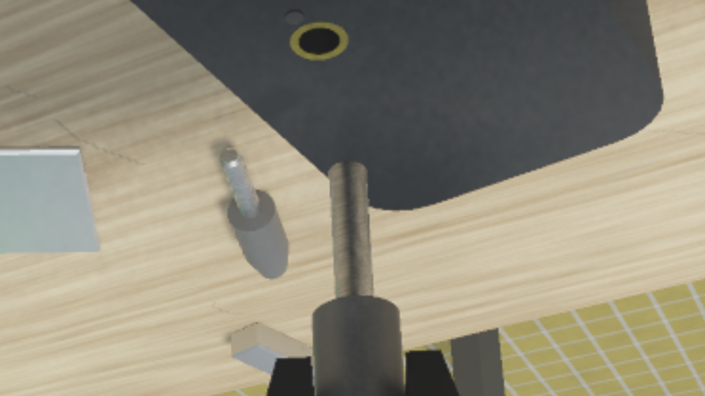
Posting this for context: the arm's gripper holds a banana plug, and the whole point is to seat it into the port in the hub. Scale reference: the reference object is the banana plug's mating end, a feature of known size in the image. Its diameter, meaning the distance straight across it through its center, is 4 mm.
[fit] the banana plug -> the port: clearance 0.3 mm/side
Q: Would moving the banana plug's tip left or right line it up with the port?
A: left
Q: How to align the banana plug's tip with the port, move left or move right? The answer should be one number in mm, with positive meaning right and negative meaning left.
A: -2.3
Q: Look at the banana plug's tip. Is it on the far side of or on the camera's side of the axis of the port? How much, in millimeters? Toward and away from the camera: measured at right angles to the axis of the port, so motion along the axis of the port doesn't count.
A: far side, 4.4 mm
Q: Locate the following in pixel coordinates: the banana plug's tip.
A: (347, 167)
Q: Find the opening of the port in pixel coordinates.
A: (319, 41)
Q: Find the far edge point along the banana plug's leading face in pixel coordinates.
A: (347, 174)
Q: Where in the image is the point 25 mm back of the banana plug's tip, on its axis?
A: (359, 378)
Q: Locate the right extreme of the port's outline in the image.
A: (340, 39)
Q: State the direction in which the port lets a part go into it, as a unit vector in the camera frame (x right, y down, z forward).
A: [-0.02, -0.90, 0.43]
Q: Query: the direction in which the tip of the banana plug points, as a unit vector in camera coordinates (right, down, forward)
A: [-0.02, -0.90, 0.43]
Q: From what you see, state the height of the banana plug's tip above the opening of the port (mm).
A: 13.6 mm
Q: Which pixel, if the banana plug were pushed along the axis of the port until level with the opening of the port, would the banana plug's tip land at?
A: (341, 64)
